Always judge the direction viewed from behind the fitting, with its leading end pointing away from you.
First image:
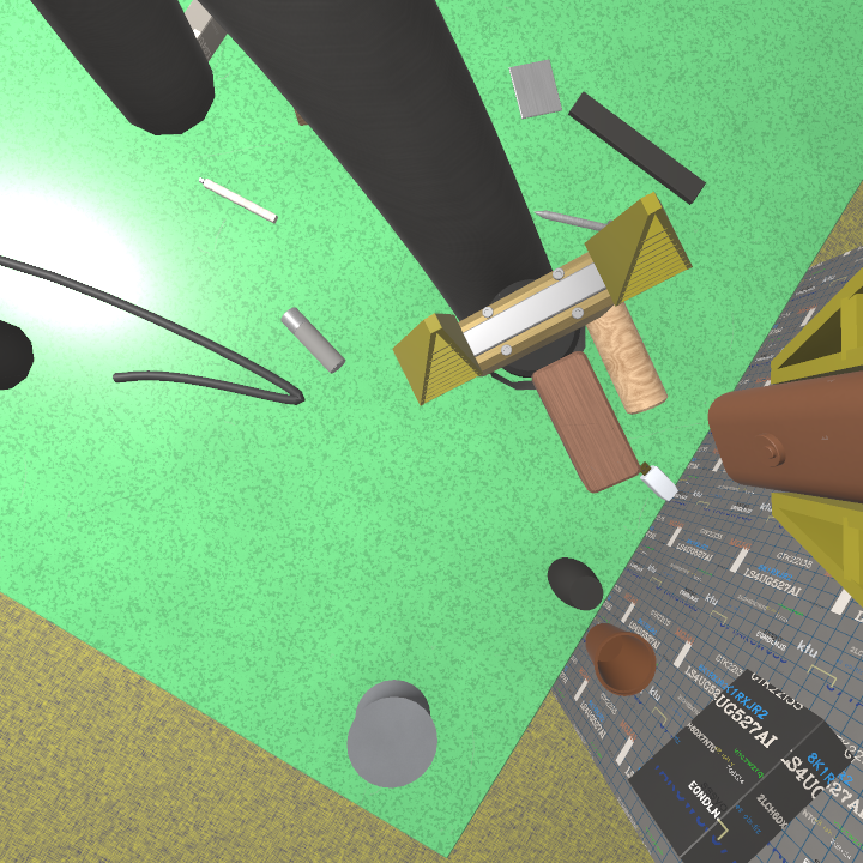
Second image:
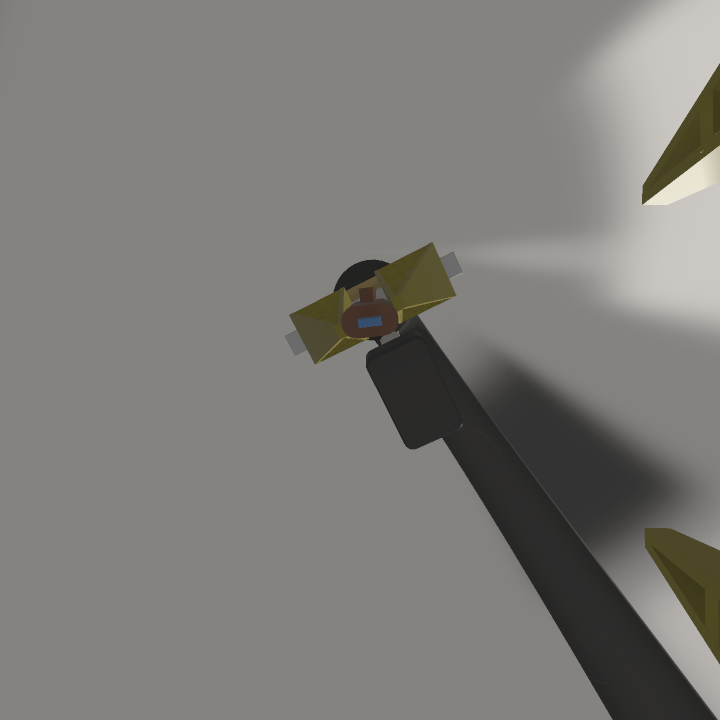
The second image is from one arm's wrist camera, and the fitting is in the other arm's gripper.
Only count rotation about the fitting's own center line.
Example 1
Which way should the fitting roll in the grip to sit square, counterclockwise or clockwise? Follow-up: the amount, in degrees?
19° clockwise

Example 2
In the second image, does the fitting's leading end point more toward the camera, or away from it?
Toward
